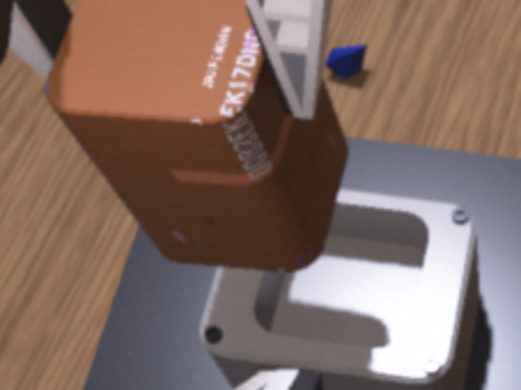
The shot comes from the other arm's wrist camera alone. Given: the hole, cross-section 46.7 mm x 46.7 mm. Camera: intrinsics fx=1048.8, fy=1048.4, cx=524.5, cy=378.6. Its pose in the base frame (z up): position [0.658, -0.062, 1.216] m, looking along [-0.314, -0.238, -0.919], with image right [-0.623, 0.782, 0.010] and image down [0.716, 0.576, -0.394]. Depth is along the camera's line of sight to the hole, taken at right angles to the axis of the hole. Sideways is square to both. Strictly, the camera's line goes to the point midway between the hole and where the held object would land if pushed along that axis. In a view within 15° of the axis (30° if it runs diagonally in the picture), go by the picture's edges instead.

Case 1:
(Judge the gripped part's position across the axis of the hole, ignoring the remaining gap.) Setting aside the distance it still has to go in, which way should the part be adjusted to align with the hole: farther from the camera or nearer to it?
Nearer
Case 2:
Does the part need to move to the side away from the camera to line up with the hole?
No
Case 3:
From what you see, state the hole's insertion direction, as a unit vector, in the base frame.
[0.00, 0.00, -1.00]
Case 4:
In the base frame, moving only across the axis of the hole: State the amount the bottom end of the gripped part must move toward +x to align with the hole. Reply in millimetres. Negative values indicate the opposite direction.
-9.8
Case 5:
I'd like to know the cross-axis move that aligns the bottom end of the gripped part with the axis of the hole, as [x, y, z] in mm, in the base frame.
[-9.8, 14.9, 0.0]
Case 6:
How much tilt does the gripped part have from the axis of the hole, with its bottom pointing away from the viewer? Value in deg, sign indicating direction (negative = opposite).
-3
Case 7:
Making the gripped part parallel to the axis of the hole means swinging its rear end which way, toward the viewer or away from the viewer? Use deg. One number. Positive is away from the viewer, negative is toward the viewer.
-3
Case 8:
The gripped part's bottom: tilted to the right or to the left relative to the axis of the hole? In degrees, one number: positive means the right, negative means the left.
4
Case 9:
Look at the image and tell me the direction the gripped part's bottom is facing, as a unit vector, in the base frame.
[-0.03, 0.09, -1.00]
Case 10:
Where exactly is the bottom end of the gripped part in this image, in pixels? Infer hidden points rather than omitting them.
[255, 195]
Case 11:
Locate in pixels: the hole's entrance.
[343, 271]
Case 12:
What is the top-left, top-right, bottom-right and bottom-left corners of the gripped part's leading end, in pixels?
[199, 123], [352, 134], [316, 274], [152, 259]
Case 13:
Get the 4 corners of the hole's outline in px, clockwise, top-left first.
[284, 195], [434, 214], [405, 352], [246, 330]
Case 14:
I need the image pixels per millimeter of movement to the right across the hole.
3.4
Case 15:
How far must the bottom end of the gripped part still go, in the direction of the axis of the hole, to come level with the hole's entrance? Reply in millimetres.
37.7 mm
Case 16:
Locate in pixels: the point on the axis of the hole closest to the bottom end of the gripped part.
[321, 201]
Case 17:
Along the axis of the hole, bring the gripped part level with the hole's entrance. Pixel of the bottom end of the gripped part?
[283, 266]
